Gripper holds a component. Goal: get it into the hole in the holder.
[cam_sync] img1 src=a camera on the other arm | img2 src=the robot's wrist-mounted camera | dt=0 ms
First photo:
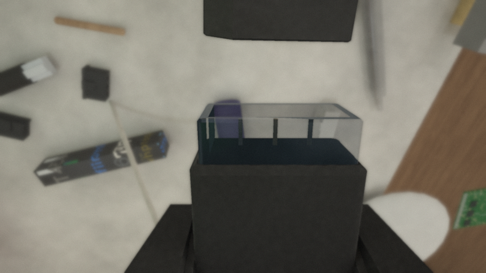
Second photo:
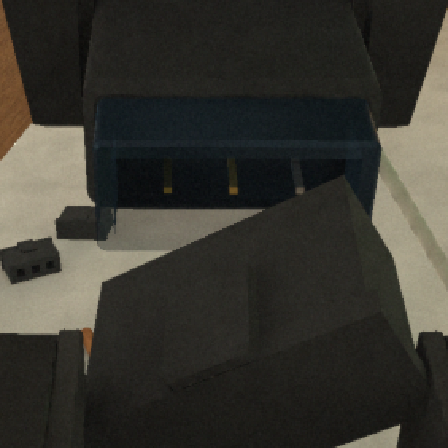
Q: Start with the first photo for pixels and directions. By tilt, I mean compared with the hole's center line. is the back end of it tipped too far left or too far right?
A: right
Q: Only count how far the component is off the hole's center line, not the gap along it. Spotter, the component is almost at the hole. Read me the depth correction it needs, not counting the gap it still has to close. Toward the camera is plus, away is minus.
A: -2.5 mm
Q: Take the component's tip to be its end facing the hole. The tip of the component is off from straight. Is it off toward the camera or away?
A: away
